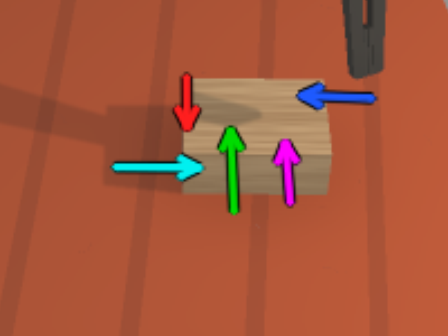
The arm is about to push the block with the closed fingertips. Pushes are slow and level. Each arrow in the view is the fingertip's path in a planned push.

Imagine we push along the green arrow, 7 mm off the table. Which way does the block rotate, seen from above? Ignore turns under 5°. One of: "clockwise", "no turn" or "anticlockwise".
clockwise
